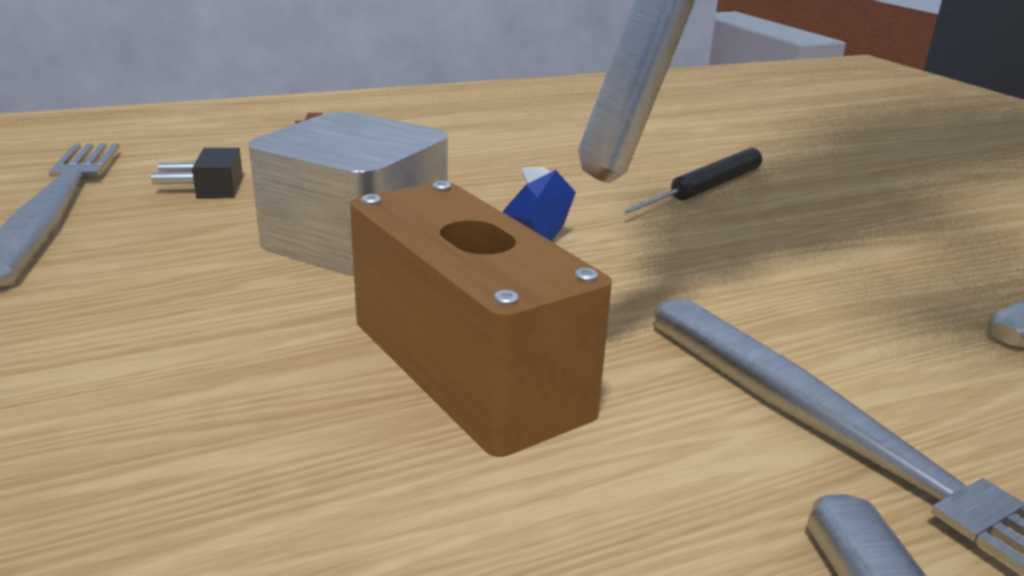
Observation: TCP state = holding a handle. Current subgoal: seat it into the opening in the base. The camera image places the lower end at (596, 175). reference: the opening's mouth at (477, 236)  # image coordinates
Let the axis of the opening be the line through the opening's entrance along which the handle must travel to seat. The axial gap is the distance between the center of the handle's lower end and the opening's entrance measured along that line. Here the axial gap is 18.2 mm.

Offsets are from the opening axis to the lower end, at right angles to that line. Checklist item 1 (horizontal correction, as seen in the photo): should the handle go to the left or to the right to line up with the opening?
Left

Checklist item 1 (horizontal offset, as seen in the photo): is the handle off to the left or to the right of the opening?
Right

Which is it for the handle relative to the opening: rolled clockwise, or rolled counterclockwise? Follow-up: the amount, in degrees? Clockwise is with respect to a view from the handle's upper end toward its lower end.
Clockwise, 2.5°

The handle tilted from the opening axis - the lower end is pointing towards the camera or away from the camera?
Towards

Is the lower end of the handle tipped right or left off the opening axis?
Left

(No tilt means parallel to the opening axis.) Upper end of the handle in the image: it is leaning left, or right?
right
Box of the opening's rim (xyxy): [440, 220, 515, 254]
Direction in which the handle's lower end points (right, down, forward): [-0.32, 0.87, 0.37]
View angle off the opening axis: 66.2°
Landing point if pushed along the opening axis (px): (590, 243)
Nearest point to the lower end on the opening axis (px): (478, 169)
